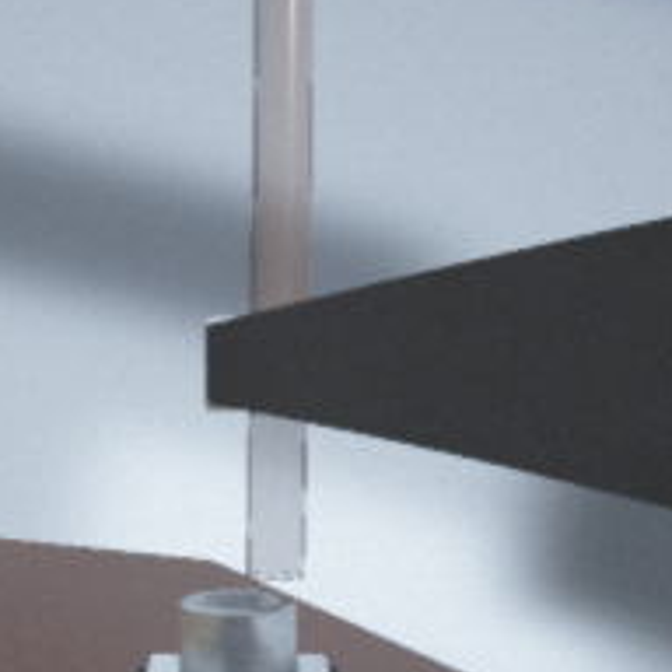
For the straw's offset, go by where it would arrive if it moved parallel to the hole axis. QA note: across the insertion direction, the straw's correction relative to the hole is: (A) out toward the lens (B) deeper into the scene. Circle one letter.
A
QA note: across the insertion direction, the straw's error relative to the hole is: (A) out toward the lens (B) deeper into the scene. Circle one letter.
B
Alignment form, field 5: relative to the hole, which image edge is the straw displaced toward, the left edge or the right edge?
Right edge
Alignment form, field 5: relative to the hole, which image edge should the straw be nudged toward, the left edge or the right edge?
Left edge
